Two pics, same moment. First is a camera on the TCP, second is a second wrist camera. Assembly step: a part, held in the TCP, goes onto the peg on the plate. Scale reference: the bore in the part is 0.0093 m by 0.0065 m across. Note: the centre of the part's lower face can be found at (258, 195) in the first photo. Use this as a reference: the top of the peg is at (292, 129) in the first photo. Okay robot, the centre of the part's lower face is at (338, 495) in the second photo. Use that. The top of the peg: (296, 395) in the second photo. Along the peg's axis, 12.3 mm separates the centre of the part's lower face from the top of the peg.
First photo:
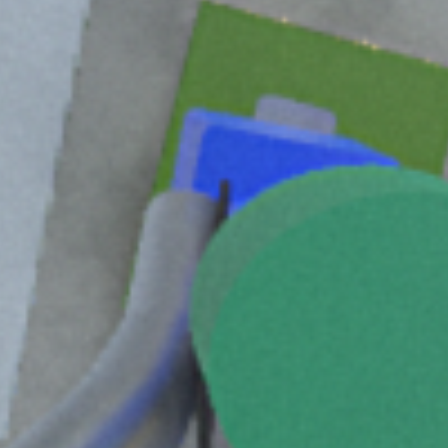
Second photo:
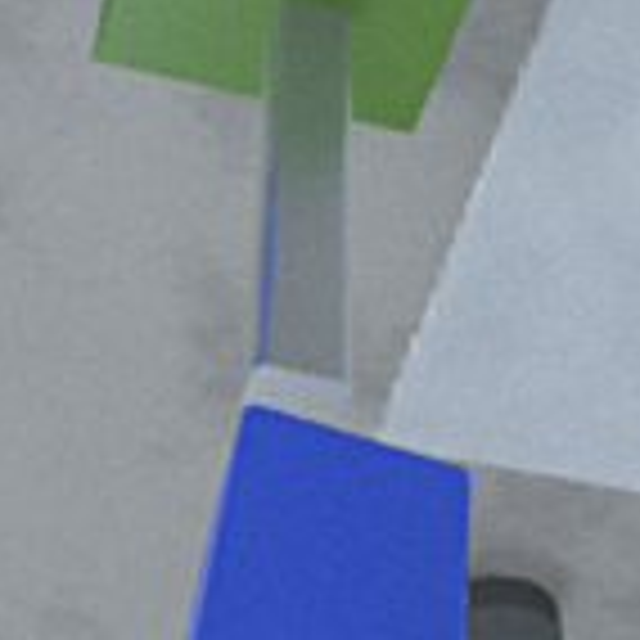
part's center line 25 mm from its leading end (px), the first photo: (291, 230)
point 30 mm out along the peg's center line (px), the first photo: (294, 134)
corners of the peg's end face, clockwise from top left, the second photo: (255, 362), (355, 384), (335, 427), (237, 406)
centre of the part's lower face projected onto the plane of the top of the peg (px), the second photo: (339, 347)
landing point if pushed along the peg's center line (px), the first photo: (260, 189)
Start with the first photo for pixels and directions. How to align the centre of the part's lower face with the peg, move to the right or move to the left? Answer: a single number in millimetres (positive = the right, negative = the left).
3.6
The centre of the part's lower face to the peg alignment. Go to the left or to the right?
right
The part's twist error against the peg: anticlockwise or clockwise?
The twist error is anticlockwise.
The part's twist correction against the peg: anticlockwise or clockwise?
The twist correction is clockwise.
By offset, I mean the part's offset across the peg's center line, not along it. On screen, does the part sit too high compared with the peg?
No
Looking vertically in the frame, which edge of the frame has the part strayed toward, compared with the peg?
The bottom edge
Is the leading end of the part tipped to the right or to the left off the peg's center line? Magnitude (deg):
7° left
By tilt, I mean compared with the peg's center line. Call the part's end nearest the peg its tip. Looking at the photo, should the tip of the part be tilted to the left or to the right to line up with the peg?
To the right.
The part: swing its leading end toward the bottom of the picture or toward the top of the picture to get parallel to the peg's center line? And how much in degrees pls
3° down
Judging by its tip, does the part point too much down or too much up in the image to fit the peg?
up
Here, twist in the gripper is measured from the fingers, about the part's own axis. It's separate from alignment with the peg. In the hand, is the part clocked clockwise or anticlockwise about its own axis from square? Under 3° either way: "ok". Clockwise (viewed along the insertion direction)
clockwise
